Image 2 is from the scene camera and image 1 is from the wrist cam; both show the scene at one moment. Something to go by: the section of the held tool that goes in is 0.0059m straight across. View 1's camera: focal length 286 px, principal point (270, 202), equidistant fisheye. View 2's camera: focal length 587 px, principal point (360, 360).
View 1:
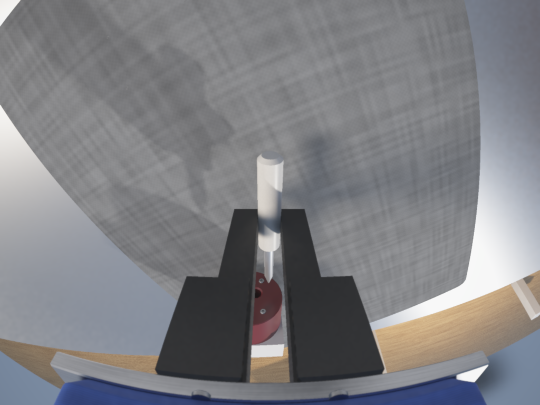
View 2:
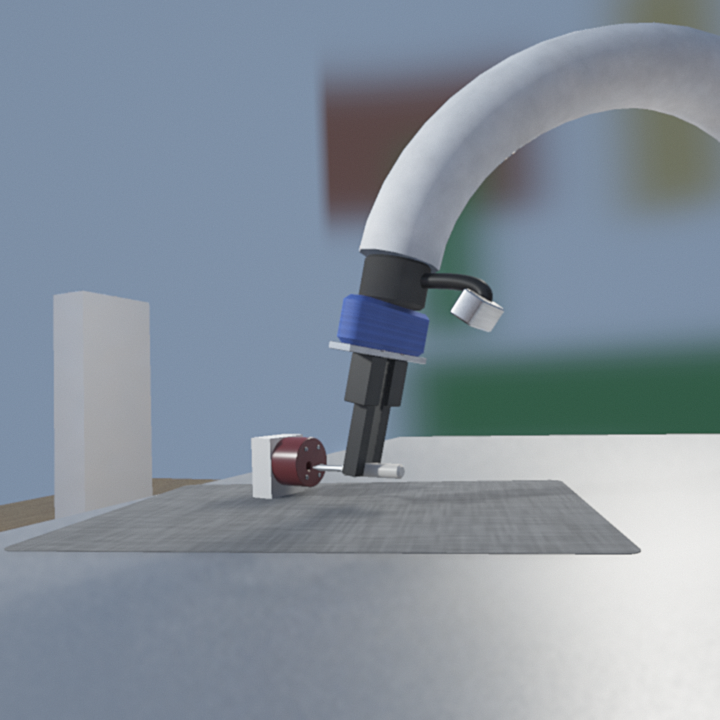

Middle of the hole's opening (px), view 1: (255, 292)
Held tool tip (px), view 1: (268, 282)
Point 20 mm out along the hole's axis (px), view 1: (255, 276)
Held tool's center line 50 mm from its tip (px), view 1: (269, 231)
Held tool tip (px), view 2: (313, 467)
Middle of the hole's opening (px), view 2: (309, 466)
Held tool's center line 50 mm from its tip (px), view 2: (355, 469)
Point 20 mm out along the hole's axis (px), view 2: (325, 466)
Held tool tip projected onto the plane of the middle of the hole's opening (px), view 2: (302, 466)
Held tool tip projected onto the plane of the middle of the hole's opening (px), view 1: (268, 292)
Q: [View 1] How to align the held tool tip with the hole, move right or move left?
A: Left
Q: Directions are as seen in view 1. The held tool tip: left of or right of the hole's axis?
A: Right
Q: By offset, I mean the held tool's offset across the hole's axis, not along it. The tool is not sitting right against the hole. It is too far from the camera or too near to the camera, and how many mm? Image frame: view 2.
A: Too near to the camera, by 9.2 mm.
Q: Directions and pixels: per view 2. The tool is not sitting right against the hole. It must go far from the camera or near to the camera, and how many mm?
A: Far from the camera, by 9.2 mm.
